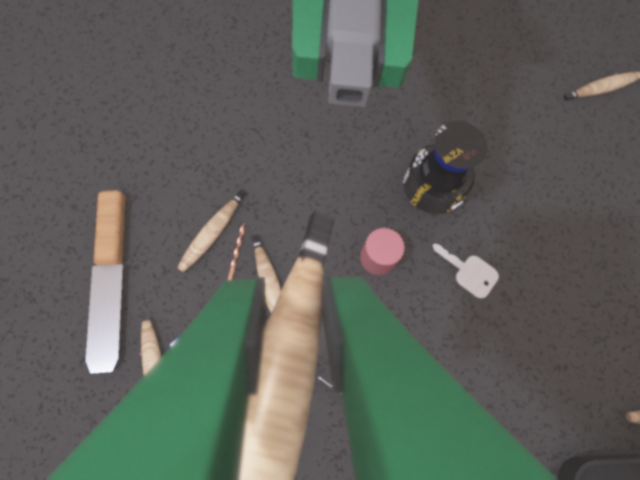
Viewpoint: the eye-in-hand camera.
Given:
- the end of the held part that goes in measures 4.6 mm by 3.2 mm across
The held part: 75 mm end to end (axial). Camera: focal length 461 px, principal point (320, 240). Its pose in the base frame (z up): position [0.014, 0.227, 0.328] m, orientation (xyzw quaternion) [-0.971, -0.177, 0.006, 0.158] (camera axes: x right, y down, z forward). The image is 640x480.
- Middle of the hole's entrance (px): (349, 95)
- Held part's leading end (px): (322, 217)
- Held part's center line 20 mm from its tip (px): (298, 310)
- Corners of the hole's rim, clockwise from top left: (338, 88), (362, 91), (360, 102), (336, 100)
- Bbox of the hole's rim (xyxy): [336, 88, 362, 102]
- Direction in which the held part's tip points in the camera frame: [0.22, -0.89, 0.40]
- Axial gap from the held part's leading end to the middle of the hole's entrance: 2.75 cm
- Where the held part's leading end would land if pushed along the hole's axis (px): (330, 105)

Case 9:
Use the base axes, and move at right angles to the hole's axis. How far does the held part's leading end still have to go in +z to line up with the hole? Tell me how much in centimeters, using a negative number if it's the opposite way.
0.38

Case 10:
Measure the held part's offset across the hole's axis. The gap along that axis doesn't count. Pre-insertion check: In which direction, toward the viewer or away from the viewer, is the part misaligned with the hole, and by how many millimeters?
Away from the viewer, 3.6 mm

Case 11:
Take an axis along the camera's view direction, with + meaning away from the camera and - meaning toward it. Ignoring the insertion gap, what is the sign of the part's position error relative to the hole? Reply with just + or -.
+

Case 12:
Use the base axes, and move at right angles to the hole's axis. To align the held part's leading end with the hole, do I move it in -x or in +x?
+x

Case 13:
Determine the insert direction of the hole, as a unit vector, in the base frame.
[-0.28, 0.96, -0.06]

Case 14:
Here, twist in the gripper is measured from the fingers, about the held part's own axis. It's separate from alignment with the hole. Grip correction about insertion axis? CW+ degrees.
-19°

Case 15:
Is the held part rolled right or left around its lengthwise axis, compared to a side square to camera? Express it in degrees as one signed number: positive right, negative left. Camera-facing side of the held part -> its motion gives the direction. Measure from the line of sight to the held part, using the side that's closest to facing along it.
16

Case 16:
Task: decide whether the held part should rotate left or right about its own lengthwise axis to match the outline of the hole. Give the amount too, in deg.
18° left

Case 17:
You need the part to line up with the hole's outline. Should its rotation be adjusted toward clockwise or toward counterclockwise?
It should be adjusted toward counterclockwise.

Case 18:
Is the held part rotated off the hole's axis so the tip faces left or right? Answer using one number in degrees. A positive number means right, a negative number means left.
9

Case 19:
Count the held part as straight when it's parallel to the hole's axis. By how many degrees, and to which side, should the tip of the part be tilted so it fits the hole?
9° to the left

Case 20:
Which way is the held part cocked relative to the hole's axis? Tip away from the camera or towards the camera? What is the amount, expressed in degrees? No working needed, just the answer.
2° away

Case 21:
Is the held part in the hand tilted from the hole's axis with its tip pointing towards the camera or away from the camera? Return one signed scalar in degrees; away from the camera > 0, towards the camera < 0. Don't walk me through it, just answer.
2

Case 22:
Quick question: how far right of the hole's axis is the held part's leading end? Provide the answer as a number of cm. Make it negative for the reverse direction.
-0.40

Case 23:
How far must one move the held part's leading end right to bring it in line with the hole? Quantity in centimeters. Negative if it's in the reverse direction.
0.40
